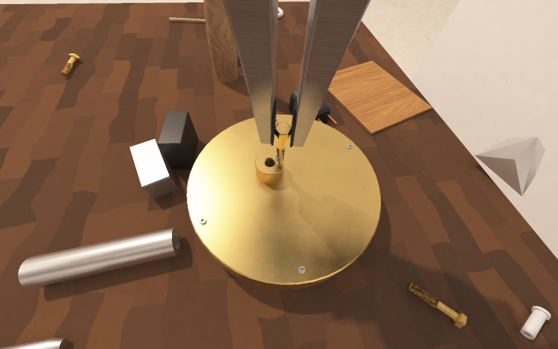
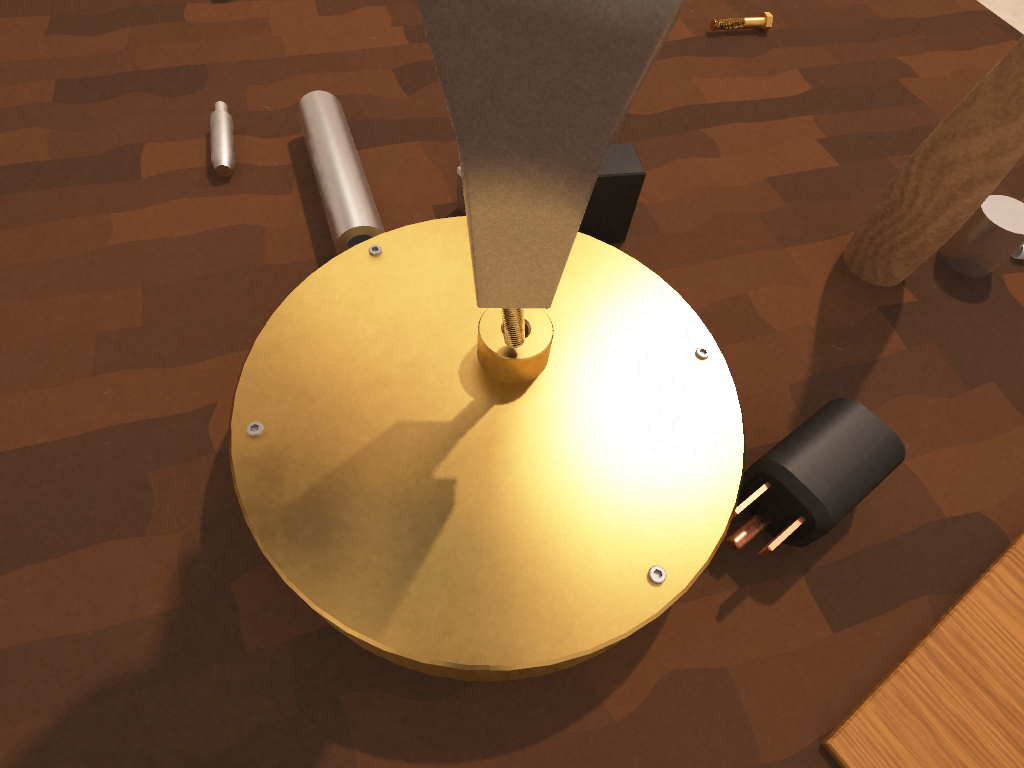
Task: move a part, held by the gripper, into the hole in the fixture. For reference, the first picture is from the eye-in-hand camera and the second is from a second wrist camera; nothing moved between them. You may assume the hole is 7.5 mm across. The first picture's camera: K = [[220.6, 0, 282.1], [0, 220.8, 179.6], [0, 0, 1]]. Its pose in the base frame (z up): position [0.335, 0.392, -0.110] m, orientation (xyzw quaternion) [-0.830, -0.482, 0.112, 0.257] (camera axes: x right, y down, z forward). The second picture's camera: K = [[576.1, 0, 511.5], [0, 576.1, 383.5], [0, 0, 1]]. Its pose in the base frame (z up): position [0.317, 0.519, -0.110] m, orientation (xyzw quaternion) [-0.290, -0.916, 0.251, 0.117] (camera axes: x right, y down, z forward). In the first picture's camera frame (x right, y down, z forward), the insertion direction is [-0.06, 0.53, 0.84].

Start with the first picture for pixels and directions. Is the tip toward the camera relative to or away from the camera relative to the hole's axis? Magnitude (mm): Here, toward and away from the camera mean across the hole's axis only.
1.3 mm toward

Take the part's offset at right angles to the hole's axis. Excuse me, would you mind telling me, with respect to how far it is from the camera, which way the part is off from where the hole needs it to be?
Too near the camera

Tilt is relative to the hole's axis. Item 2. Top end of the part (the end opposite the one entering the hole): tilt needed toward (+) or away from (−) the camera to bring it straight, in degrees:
-6°

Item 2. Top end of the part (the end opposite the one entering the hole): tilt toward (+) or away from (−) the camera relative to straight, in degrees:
6°

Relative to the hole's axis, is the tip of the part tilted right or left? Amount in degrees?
1 degree left
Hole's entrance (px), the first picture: (269, 162)
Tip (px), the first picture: (279, 161)
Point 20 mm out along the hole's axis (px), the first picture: (270, 144)
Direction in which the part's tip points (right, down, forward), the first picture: [-0.08, 0.44, 0.90]
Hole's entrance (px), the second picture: (516, 328)
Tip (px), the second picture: (514, 339)
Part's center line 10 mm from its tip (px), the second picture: (513, 318)
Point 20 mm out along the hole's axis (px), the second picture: (521, 282)
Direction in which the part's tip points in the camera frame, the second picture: [0.04, 0.50, 0.86]
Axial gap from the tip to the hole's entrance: 3.6 mm
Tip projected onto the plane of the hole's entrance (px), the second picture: (513, 347)
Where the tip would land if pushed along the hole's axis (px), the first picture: (278, 164)
